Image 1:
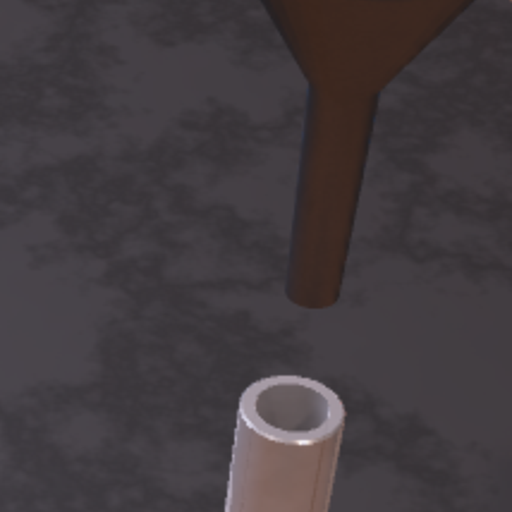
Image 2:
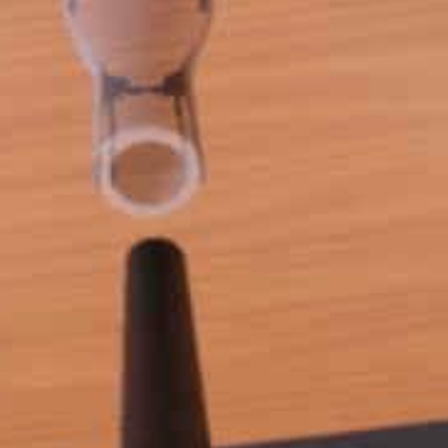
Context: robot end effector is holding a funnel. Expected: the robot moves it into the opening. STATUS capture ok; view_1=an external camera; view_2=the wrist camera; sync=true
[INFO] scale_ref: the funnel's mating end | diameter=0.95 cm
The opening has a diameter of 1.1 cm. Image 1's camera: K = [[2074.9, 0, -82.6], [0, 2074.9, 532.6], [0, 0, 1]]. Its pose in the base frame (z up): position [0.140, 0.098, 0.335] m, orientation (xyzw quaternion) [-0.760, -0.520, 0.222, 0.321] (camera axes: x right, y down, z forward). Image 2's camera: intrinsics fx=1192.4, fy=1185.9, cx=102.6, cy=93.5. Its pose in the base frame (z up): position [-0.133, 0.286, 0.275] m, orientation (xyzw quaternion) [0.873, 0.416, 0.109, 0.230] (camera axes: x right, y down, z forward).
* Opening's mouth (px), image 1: (292, 407)
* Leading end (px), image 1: (312, 292)
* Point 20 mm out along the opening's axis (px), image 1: (309, 299)
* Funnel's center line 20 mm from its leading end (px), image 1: (330, 172)
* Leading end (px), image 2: (155, 261)
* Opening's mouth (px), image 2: (149, 173)
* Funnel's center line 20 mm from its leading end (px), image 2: (161, 373)
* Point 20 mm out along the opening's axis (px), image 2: (154, 261)
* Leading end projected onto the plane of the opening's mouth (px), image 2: (149, 170)
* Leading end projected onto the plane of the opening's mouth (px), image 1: (293, 405)
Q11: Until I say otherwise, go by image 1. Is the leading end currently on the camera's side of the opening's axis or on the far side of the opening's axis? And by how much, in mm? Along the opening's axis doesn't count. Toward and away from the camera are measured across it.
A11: 0.6 mm to the far side
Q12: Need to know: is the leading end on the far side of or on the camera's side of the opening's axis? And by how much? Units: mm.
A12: 0.6 mm to the far side
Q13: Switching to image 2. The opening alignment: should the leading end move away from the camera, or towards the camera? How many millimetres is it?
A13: 0.6 mm away
